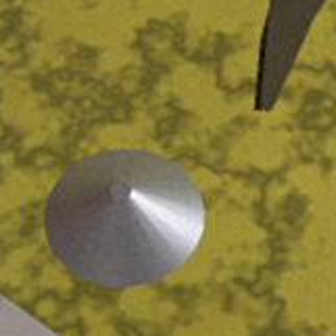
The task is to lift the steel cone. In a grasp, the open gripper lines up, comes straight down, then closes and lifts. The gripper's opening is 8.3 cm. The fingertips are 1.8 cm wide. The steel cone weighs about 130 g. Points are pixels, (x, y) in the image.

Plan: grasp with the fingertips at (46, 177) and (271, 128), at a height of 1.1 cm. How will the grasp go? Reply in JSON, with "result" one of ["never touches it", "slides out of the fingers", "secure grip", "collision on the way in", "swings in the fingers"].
{"result": "slides out of the fingers"}
